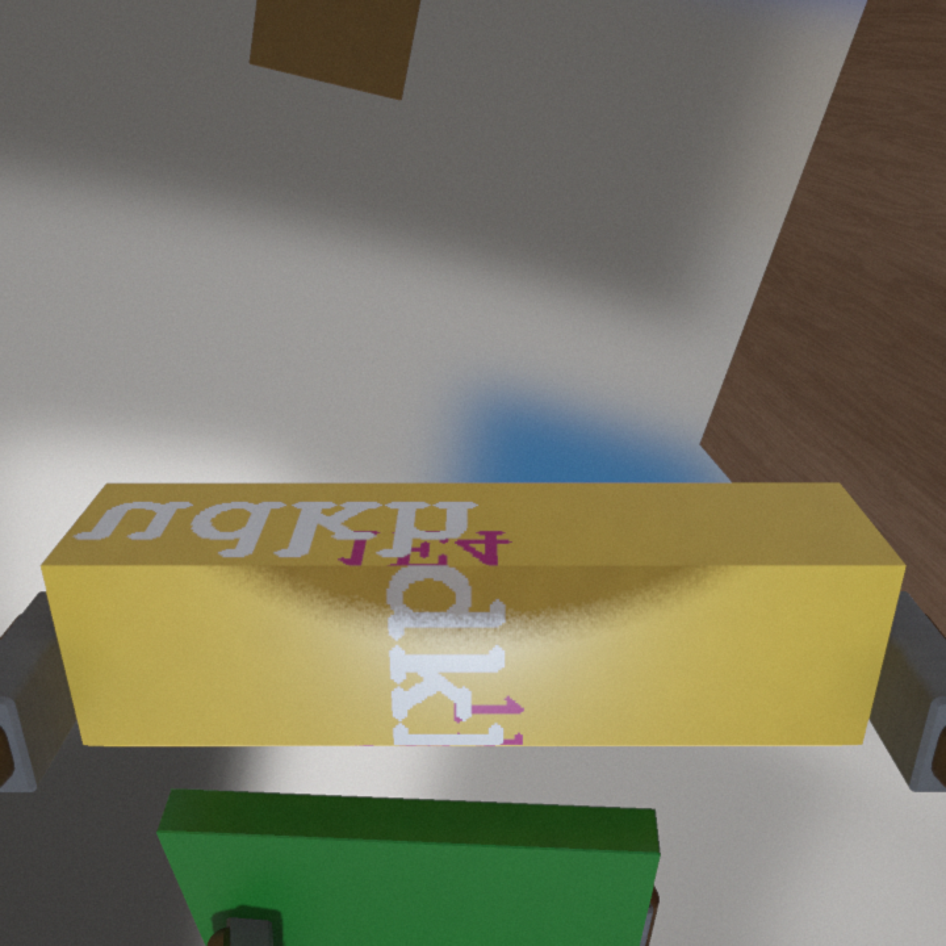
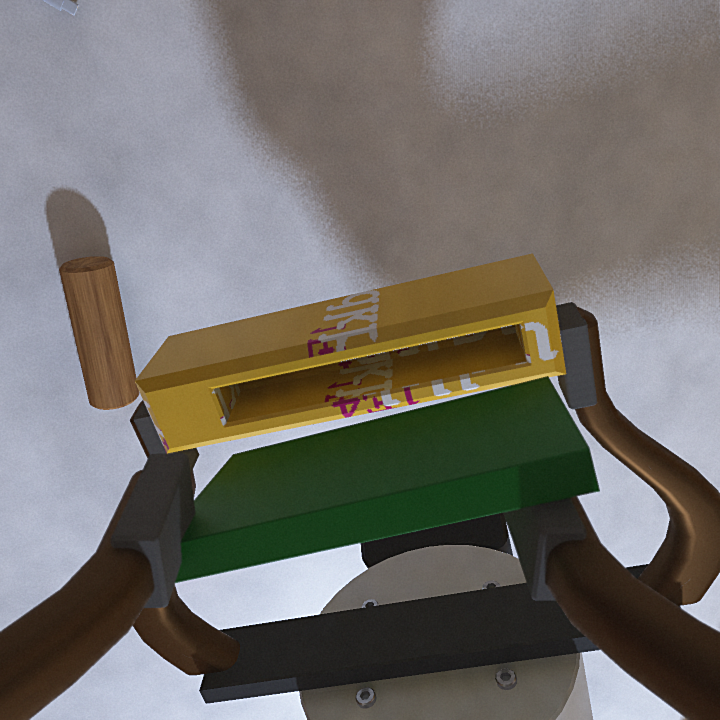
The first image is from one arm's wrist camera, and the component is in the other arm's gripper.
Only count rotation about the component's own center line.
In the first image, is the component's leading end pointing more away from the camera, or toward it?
Toward
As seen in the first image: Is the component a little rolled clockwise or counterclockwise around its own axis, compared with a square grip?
Clockwise
